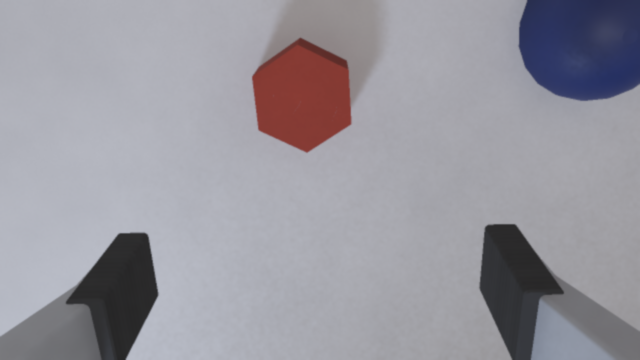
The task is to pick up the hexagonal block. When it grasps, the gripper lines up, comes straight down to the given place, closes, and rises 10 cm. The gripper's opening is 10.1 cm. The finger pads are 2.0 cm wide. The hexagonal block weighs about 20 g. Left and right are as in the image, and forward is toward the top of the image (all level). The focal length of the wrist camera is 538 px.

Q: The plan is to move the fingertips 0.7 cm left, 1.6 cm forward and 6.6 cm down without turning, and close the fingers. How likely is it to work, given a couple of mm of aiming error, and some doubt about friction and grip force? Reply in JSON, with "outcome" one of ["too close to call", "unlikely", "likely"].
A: {"outcome": "too close to call"}

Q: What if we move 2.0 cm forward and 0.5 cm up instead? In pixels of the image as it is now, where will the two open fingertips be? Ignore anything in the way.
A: (141, 214) and (493, 206)

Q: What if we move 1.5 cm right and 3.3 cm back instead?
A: (210, 351) and (516, 346)

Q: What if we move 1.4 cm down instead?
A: (167, 243) and (470, 236)

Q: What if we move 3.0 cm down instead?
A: (178, 222) and (459, 215)

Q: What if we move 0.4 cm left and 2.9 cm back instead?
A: (152, 341) and (459, 336)

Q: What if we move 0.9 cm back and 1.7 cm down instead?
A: (171, 262) and (465, 255)
